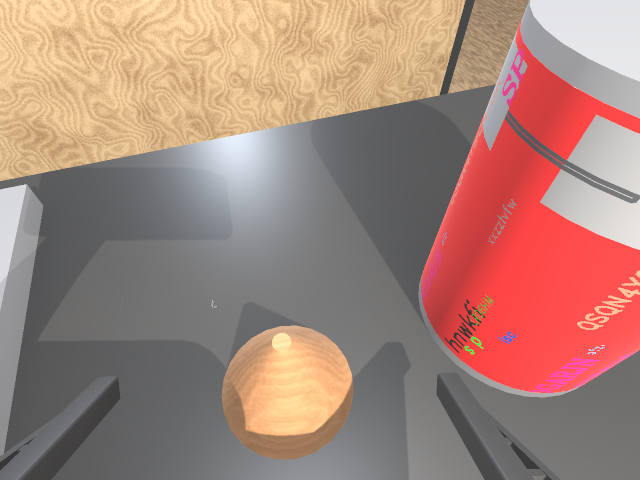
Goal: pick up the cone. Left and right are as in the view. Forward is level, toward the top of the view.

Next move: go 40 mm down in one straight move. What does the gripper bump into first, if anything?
The table
